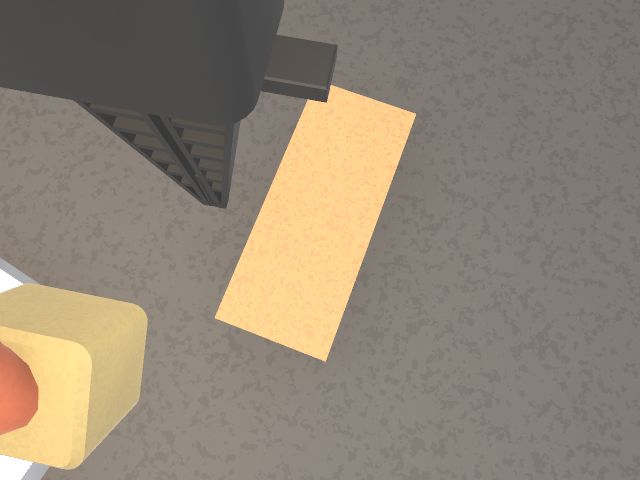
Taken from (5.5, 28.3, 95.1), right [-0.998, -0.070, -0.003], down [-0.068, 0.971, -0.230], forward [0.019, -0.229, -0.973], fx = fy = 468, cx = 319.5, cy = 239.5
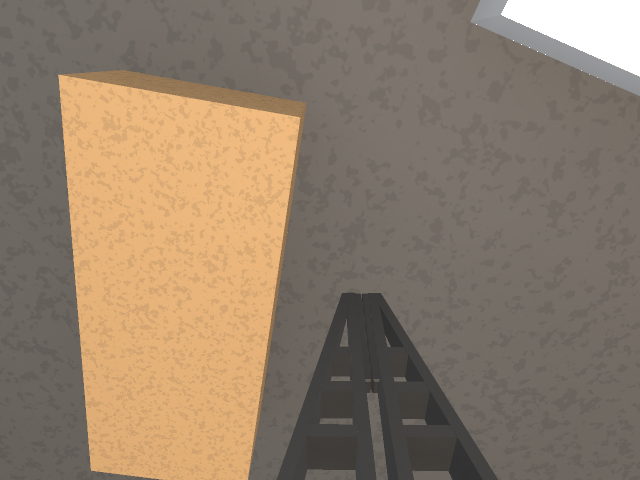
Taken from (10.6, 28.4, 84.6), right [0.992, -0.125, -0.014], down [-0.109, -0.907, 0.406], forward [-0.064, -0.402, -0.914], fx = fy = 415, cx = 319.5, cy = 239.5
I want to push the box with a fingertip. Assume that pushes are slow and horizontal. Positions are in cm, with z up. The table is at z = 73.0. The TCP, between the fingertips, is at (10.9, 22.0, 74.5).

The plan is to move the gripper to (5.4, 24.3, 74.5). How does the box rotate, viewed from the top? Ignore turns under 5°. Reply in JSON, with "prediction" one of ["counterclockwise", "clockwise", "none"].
{"prediction": "counterclockwise"}

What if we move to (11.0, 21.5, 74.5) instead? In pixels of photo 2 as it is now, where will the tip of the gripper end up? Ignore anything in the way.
(366, 312)
